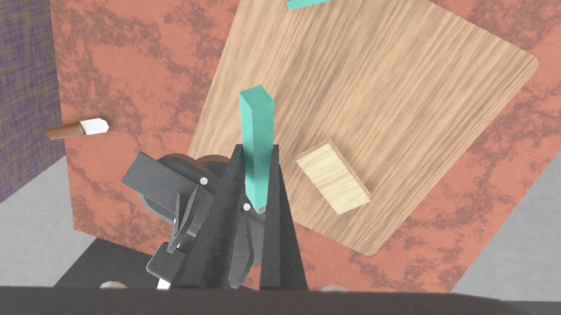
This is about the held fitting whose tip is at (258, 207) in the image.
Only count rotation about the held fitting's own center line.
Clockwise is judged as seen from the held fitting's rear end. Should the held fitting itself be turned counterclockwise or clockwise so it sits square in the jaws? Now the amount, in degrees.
clockwise, 30.6°
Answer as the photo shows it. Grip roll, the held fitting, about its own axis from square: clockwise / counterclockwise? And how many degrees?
counterclockwise, 30.6°
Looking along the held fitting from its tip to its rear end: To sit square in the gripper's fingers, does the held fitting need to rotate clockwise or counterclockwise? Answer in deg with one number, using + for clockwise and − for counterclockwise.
-30.6
